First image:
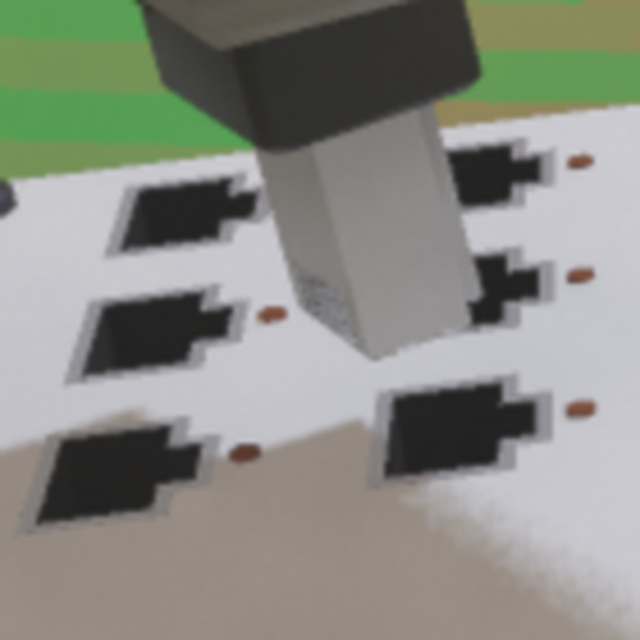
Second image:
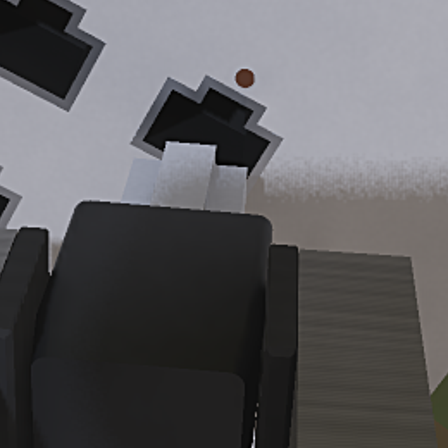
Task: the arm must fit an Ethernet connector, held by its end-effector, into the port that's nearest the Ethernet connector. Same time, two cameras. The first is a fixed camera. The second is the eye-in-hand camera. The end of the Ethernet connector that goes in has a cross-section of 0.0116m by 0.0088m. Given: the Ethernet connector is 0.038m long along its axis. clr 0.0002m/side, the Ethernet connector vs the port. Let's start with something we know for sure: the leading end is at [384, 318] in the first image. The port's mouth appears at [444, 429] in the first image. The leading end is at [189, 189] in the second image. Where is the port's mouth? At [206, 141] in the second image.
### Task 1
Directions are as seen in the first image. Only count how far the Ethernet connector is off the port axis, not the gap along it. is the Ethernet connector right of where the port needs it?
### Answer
no

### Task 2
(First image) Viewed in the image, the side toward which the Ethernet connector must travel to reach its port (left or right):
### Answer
Right

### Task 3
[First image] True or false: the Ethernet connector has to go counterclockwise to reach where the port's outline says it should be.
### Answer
False.

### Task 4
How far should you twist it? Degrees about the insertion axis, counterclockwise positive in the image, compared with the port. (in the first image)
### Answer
-26

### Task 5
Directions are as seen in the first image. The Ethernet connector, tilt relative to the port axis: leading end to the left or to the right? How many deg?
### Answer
Right, 4°

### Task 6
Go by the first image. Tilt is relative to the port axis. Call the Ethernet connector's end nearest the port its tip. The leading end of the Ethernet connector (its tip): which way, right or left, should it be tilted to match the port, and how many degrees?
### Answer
Left, 4°
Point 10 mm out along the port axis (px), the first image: [416, 282]
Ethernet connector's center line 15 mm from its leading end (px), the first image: [322, 88]
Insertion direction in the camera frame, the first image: [0.08, 0.88, 0.47]
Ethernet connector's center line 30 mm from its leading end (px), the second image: [151, 364]
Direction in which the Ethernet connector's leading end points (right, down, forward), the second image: [0.04, -0.53, 0.84]
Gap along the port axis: 7.9 mm
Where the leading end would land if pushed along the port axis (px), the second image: [195, 157]
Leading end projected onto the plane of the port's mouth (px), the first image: [407, 433]

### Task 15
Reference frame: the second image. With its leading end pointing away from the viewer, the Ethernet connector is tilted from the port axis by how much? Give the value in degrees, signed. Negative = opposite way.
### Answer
-3

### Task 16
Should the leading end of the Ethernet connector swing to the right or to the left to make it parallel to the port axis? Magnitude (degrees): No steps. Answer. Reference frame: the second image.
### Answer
Left, 1°

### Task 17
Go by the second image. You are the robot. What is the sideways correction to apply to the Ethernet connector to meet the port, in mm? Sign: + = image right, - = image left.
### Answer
+0.9 mm
